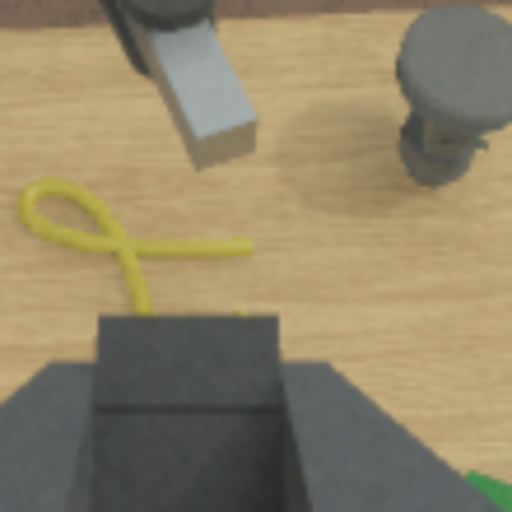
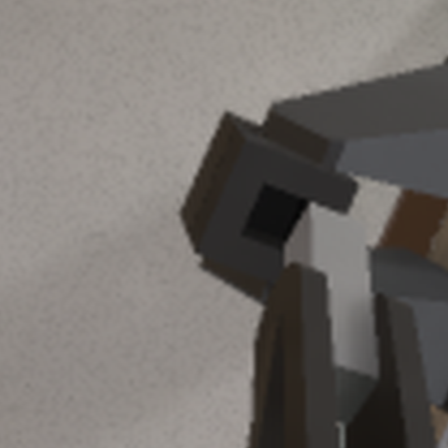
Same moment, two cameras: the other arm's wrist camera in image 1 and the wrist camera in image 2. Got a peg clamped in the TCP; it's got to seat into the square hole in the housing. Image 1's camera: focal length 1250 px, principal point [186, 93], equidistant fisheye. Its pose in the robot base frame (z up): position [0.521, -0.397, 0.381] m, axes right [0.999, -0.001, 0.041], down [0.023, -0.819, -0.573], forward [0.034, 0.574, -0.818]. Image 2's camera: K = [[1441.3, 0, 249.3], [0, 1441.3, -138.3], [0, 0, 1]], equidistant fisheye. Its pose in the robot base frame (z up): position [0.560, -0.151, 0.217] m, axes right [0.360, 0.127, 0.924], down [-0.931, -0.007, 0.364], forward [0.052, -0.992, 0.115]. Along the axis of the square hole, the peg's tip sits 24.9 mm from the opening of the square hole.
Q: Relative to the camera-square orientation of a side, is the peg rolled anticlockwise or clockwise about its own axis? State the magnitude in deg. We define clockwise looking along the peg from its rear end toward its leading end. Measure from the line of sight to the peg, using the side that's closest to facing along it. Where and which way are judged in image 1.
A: Unclear from this view: probably between 13° clockwise and 21° anticlockwise. A closer look or another angle would help.
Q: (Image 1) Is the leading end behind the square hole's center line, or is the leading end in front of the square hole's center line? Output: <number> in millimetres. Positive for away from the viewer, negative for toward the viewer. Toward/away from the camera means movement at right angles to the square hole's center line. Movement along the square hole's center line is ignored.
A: 0.4
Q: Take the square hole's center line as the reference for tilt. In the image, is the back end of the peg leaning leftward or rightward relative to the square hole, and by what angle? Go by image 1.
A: Leftward, 22°
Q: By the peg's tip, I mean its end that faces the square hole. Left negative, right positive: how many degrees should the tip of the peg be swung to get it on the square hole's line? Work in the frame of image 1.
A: -22°
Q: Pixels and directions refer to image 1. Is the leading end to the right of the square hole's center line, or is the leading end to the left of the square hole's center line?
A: right
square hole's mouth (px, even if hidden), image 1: [188, 348]
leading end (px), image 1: [226, 145]
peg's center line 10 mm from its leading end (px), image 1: [193, 78]
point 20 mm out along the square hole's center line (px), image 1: [188, 181]
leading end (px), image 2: [324, 235]
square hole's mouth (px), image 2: [278, 219]
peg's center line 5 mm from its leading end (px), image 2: [325, 258]
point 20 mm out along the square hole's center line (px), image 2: [304, 257]
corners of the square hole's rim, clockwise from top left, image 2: [263, 182], [316, 203], [293, 255], [240, 235]
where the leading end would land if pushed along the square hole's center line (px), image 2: [289, 190]
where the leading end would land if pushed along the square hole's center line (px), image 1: [230, 349]
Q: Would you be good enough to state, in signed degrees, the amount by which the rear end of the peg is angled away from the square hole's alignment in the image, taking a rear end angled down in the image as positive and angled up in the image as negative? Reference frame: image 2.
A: +20°
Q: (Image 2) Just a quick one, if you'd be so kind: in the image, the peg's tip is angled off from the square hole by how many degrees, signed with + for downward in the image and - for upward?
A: -20°
